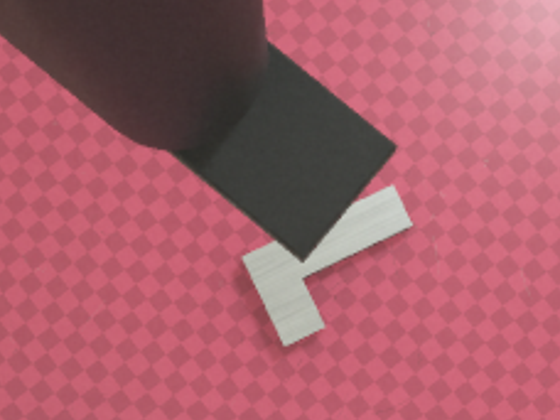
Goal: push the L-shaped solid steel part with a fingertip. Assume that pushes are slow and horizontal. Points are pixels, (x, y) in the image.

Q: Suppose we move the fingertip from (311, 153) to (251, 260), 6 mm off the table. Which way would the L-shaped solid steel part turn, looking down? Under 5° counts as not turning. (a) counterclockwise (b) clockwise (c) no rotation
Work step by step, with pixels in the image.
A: In the image, it goes mostly down.
The center of mass is at (318, 259).
The push's line passes left of the center of mass.
Pushing down, left of the center of mass, turns it counterclockwise.
Answer: a
